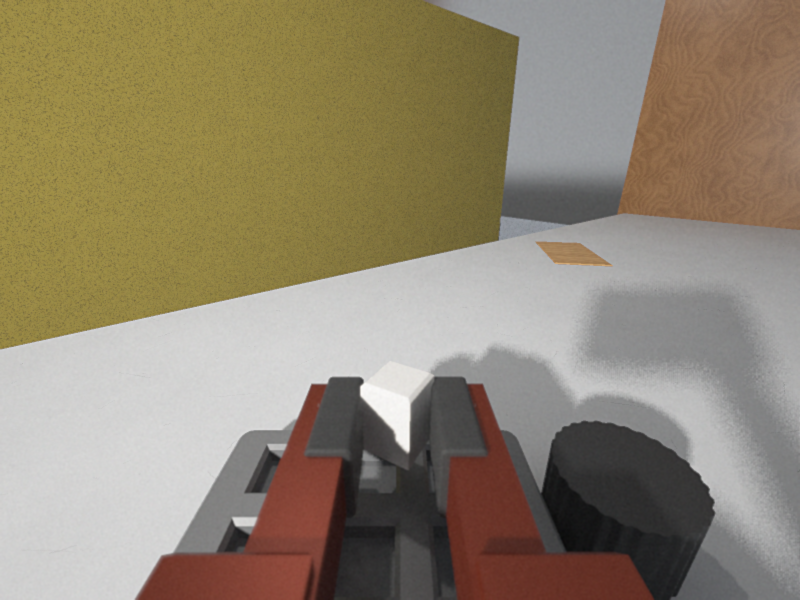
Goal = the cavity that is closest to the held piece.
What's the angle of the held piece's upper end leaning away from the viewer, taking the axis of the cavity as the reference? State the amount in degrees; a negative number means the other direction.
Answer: 0
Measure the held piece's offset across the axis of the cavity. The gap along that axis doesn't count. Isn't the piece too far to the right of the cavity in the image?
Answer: Yes
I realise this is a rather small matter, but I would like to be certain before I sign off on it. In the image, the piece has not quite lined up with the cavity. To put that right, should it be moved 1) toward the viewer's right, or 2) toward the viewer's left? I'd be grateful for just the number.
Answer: 2
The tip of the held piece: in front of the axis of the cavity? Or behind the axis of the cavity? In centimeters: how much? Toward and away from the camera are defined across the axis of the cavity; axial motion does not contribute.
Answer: 0.1 cm in front
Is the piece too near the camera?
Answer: Yes
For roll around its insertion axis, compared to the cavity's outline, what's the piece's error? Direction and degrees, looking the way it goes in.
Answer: Clockwise 30°
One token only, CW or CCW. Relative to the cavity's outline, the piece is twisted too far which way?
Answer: CW
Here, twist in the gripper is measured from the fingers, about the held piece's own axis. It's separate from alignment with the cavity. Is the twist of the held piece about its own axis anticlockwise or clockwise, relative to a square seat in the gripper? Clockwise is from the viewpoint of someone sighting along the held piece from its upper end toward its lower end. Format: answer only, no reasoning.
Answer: clockwise
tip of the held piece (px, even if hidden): x=398, y=445
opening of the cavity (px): x=370, y=466
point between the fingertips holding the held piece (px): x=397, y=405
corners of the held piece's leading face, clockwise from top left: x=391, y=424, x=427, y=439, x=407, y=469, x=368, y=451
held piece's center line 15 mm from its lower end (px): x=398, y=401
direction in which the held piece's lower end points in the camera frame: [0.00, 0.93, 0.37]
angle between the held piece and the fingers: 90 degrees
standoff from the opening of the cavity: 0.9 cm
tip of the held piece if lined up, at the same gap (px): x=369, y=443
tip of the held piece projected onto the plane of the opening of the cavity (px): x=398, y=468
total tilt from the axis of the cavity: 0 degrees
